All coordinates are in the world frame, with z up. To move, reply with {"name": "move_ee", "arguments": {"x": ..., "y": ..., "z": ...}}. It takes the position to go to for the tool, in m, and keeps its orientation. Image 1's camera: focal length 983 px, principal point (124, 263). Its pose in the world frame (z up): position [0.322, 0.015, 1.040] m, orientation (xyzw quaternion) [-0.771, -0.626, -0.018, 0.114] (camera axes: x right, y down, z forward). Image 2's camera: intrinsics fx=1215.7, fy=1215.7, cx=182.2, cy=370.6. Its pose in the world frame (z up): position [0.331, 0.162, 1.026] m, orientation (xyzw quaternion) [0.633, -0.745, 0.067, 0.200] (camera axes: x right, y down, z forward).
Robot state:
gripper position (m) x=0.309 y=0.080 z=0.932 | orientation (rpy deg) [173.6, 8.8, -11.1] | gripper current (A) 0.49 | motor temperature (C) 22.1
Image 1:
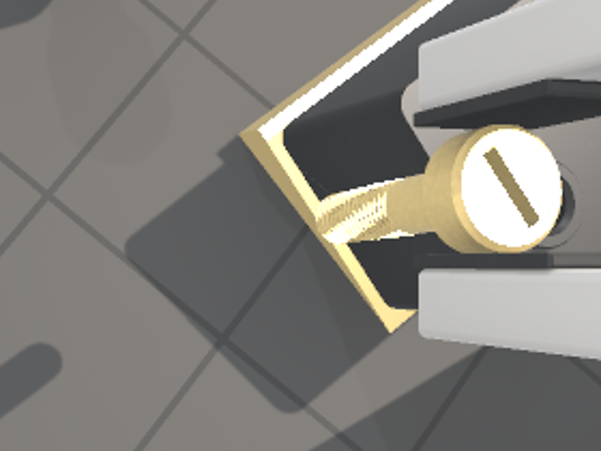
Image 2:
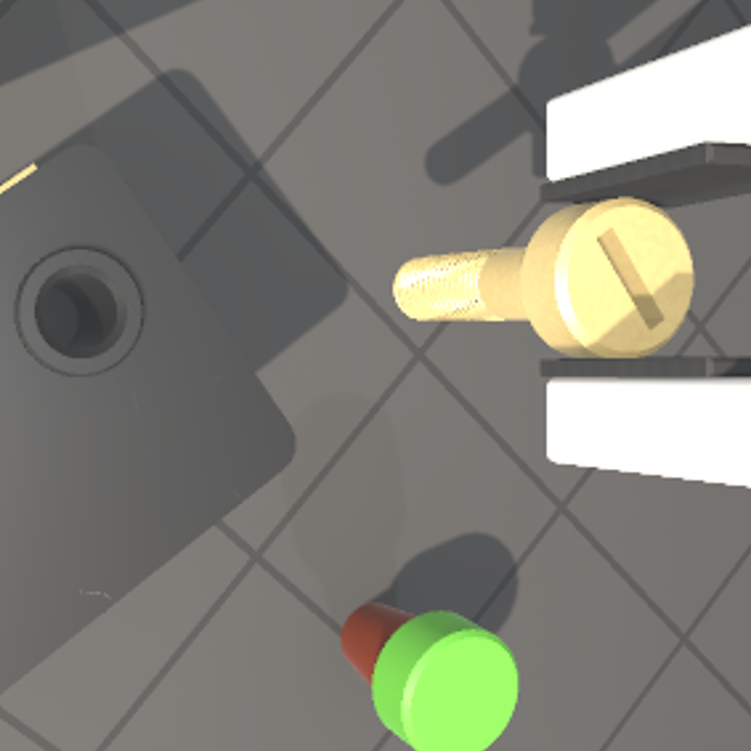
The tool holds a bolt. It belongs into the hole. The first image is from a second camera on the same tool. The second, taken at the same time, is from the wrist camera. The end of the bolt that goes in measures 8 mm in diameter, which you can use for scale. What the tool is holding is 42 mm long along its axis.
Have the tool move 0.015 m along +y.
{"name": "move_ee", "arguments": {"x": 0.309, "y": 0.095, "z": 0.932}}
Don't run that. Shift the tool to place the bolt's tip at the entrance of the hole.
{"name": "move_ee", "arguments": {"x": 0.313, "y": 0.122, "z": 0.924}}
